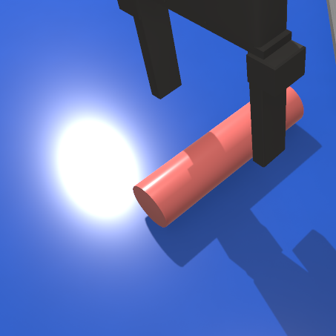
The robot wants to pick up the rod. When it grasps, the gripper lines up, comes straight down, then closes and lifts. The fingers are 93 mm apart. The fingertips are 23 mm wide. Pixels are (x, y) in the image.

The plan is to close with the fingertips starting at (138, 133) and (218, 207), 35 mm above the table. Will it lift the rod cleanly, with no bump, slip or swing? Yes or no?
No
